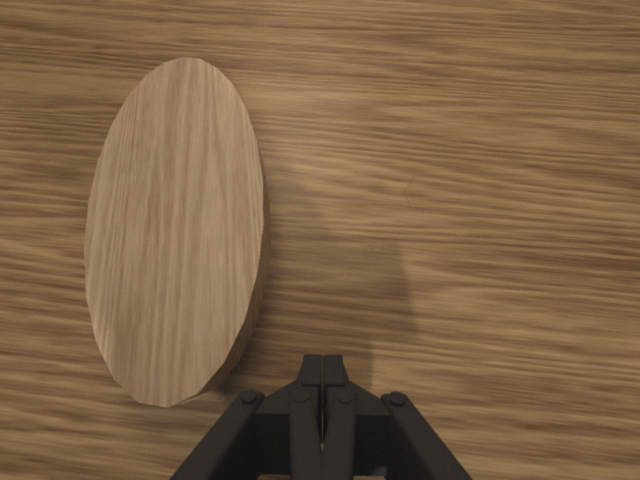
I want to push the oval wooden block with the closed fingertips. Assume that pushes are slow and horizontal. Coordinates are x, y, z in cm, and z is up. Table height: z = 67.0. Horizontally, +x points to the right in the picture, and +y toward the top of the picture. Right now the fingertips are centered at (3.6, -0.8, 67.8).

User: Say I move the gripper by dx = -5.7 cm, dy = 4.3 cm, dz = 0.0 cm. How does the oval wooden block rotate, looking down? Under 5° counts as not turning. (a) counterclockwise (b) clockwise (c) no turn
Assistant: b
